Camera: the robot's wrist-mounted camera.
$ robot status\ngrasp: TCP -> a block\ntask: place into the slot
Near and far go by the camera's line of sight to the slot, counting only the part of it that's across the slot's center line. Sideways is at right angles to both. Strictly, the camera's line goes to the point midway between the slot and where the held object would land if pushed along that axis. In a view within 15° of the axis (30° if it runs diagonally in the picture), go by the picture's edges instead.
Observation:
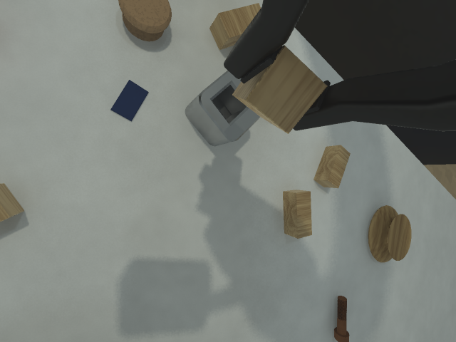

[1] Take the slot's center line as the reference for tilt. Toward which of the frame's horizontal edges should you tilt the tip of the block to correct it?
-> Toward the bottom edge
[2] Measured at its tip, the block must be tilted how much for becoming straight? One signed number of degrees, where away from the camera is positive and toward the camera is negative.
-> -30.3°
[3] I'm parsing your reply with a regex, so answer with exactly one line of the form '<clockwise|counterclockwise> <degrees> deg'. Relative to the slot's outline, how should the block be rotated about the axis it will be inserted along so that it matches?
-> clockwise 16.6 deg
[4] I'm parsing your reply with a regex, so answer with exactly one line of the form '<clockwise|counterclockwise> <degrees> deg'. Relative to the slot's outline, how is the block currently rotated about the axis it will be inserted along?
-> counterclockwise 16.6 deg
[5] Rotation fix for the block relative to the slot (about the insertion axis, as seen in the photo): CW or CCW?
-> CW
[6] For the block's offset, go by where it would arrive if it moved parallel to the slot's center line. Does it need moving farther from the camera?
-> Yes.
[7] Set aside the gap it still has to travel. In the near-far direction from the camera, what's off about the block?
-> It's too near the camera.
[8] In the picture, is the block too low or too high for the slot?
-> It's too low in the picture.
